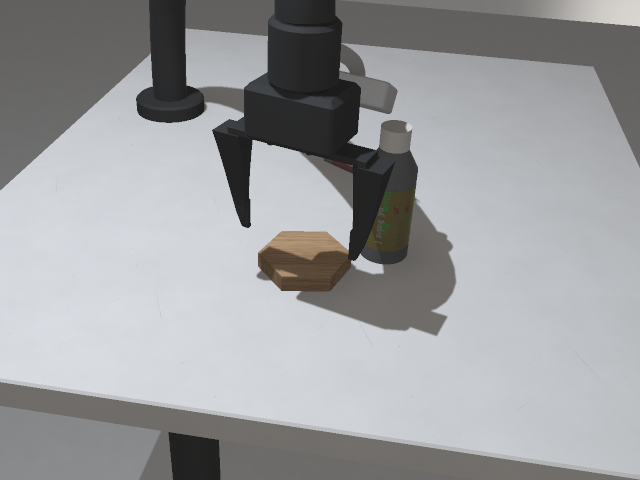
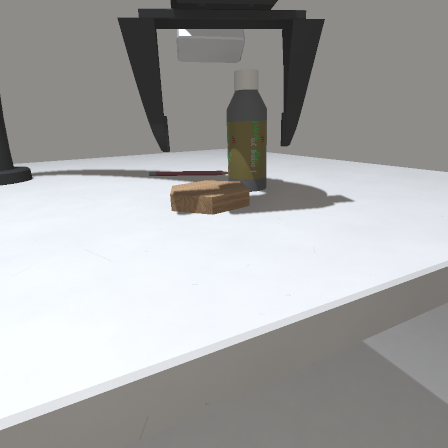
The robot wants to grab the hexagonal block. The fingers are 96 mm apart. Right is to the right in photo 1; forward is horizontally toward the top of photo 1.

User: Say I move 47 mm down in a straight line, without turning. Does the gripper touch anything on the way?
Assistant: Yes
